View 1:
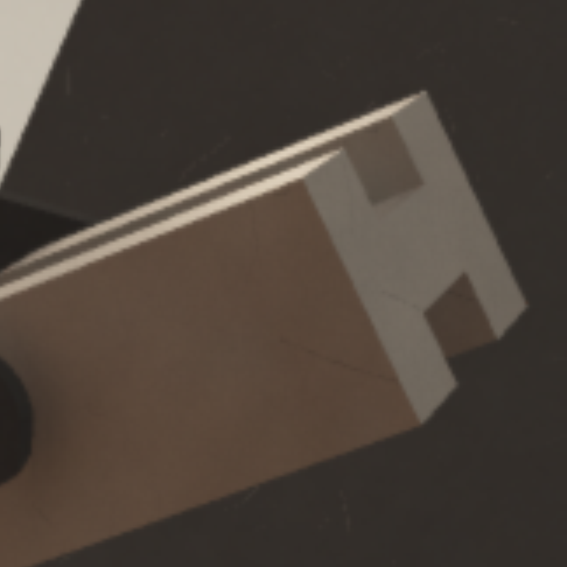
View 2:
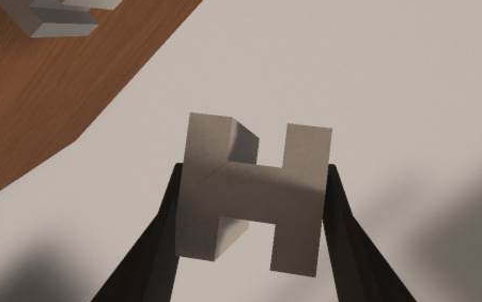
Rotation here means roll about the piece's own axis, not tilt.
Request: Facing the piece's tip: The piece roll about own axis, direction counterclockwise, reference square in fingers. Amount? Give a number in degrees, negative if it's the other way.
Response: +7

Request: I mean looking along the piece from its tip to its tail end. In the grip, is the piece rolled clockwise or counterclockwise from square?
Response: counterclockwise

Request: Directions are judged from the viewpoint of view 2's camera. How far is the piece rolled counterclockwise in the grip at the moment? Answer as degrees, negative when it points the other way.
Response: -7

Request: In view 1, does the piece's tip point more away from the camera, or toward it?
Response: toward
